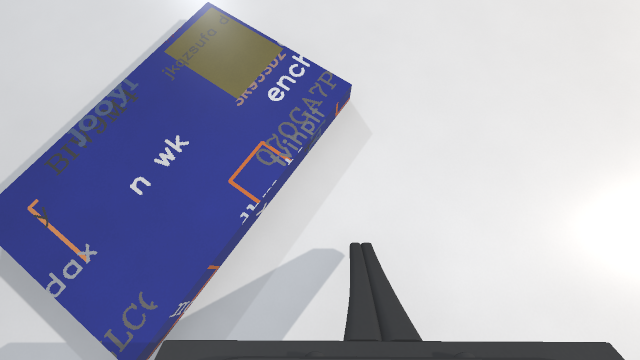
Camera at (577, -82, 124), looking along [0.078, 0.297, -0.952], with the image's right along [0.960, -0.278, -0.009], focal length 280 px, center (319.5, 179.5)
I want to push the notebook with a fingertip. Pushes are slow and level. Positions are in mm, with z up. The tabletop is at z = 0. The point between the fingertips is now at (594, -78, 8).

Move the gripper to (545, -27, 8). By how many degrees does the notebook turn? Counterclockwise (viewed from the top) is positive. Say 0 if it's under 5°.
0
